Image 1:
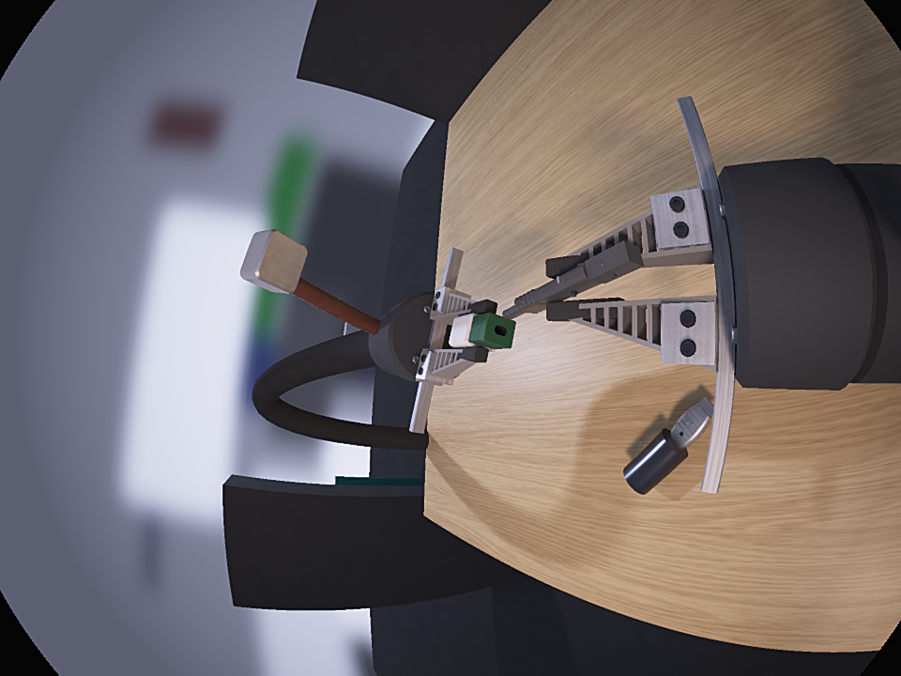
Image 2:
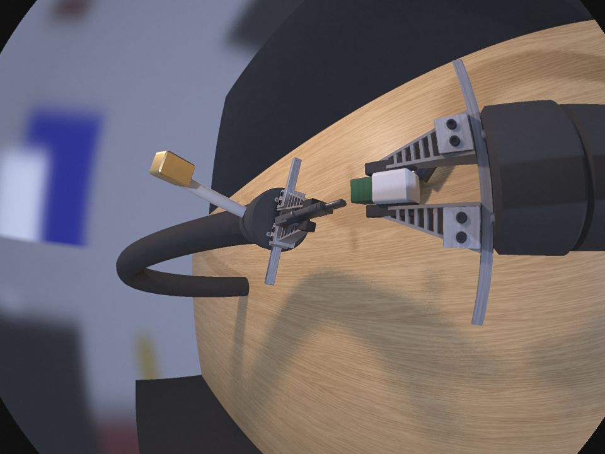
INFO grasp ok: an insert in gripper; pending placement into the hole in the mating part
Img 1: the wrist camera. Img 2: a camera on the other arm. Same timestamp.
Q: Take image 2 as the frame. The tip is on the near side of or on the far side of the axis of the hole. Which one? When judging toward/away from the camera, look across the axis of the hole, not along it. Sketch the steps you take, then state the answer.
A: Image 2: tip at (343, 202), hole at (358, 192)
Image 1: tip at (507, 315), hole at (500, 330)
Let g be the gap along the axis, d the offset away from image 2's camera, and s the offset downward in image 2
s ≈ 5.1 mm
In image 2 it looks 9.6 mm out along the axis: 0.83 g - 0.55 d + 0.01 s = 9.6
In image 1 it looks 4.0 mm out along the axis: 0.55 g + 0.72 d + 0.42 s = 4.0
Solving: g = 8.8 mm, d = -4.1 mm
Answer: near side

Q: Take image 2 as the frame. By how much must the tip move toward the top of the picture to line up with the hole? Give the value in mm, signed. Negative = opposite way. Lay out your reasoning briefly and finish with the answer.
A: Tip at (343, 202), hole at (358, 192)
Gap along the axis ≈ 8.8 mm
Pushed straight in, it lands at (355, 201)
Its miss has a component of 8.6 px toward the bottom of the picture
Scale that way ≈ 1.69 px/mm
Offset = 8.6 / 1.69 = 5.1 mm
Answer: +5.1

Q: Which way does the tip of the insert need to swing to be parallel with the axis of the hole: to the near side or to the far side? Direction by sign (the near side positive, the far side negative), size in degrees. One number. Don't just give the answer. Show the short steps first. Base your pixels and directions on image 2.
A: Tip at (343, 202)
50 mm back along its center line: (292, 218)
If it were straight, that would be at (292, 207)
The difference has a component of 2.0 px to the near side
At about 1.02 px/mm, that's 2.0 / 1.02 = 2.0 mm
Its tail end leans asin(2.0 / 50) = 2° that way, so its tip points to the far side
Answer: +2

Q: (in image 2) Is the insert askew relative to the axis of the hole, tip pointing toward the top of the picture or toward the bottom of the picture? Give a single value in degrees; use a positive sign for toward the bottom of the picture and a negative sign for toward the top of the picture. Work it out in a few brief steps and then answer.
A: Tip at (343, 202)
50 mm back along its center line: (292, 218)
If it were straight, that would be at (292, 207)
The difference has a component of 10.9 px toward the bottom of the picture
At about 1.3 px/mm, that's 10.9 / 1.3 = 8.4 mm
Its tail end leans asin(8.4 / 50) = 10° that way, so its tip points toward the top of the picture
Answer: -10

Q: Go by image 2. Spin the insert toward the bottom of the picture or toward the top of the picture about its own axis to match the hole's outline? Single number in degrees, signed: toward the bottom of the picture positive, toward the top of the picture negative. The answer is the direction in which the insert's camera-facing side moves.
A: +13

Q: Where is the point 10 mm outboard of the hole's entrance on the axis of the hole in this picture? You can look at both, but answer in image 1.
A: (513, 329)

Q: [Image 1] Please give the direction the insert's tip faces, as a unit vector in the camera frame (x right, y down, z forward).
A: [-0.45, 0.23, 0.86]

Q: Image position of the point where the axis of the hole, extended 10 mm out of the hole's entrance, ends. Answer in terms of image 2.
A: (345, 194)

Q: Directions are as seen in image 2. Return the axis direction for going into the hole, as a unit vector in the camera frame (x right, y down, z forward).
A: [0.68, 0.00, -0.73]

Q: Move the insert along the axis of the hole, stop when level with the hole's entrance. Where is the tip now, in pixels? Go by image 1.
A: (497, 317)
